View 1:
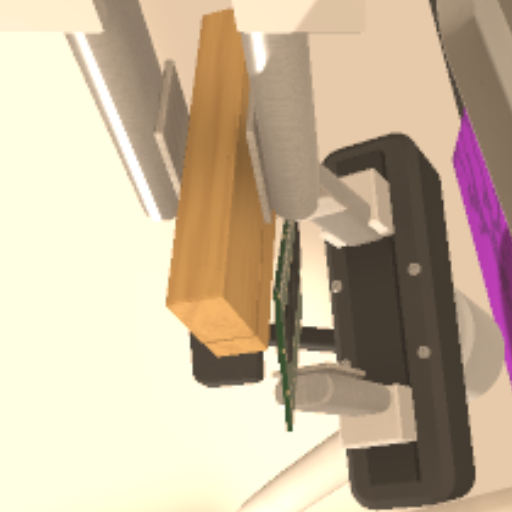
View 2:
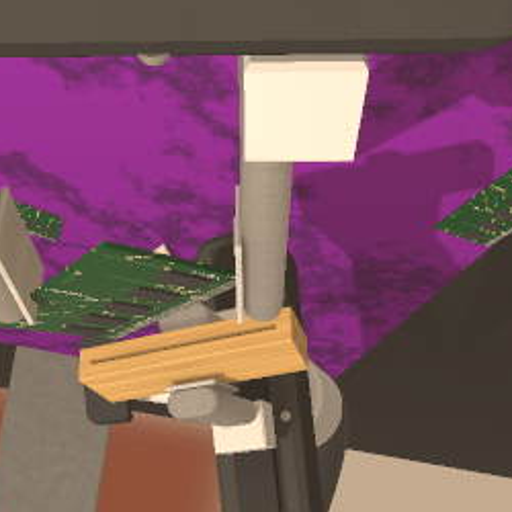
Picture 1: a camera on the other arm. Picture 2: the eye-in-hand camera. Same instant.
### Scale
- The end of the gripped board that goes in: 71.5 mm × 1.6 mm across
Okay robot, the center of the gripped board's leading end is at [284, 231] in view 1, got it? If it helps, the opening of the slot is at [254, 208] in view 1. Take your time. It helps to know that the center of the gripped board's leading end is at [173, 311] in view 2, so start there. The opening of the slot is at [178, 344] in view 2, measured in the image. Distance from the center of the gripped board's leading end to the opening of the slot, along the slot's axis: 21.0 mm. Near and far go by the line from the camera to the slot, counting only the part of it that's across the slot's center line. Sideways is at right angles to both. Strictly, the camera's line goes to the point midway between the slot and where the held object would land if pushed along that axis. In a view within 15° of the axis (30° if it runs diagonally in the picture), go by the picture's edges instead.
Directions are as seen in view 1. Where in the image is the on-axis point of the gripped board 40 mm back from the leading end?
[294, 351]
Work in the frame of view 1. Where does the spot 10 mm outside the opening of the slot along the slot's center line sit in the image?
[269, 232]
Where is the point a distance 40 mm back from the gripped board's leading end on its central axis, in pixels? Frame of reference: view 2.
[52, 292]
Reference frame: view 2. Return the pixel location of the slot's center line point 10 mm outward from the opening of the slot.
[165, 331]
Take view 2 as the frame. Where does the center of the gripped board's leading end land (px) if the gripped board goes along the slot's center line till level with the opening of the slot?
[200, 341]
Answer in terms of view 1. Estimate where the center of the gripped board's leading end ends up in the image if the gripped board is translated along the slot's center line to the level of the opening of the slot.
[254, 182]
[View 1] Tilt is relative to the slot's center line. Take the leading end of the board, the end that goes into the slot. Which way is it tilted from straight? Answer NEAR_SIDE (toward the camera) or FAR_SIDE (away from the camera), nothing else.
FAR_SIDE
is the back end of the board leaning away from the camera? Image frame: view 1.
no
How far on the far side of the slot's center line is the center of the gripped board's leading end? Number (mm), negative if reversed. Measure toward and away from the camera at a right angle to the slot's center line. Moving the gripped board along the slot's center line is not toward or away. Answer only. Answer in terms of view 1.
7.4
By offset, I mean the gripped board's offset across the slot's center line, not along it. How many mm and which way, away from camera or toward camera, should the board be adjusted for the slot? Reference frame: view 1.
7.4 mm toward the camera.
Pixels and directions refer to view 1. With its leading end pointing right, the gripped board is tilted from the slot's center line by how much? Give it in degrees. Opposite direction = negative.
25
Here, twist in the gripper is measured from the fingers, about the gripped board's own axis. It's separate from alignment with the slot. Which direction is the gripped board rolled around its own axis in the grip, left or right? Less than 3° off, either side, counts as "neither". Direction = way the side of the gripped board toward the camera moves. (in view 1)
left
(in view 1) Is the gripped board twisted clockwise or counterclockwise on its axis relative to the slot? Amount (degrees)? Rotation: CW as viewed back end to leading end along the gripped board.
clockwise, 6°
